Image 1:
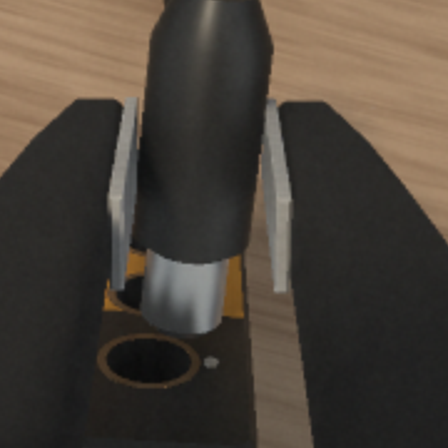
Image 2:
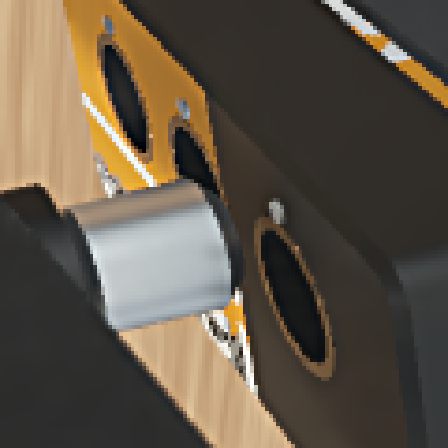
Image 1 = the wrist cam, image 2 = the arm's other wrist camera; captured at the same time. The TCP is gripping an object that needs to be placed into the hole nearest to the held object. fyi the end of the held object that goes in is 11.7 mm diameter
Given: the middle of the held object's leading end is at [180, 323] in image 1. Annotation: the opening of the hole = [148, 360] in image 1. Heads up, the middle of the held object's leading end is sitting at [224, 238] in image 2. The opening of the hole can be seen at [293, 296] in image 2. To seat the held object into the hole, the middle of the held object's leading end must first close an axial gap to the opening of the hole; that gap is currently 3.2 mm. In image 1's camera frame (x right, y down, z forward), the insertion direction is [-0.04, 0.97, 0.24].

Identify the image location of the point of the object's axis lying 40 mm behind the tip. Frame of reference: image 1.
[210, 58]

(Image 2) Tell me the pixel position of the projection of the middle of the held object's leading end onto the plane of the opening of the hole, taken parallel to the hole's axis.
[261, 227]

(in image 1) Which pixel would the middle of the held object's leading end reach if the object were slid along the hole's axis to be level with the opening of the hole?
[179, 344]

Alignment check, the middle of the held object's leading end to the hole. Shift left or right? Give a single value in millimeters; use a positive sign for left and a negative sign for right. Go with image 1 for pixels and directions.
+4.2

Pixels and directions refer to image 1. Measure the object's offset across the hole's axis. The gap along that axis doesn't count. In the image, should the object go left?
Yes

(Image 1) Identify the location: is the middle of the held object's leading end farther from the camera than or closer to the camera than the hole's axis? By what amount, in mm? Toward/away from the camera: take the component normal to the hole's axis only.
farther, 4.9 mm

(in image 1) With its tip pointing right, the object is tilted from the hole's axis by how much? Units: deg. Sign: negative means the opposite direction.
-3

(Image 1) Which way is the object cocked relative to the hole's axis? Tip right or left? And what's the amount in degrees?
left, 3°

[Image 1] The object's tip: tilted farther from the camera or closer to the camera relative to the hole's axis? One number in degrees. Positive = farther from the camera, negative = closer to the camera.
0
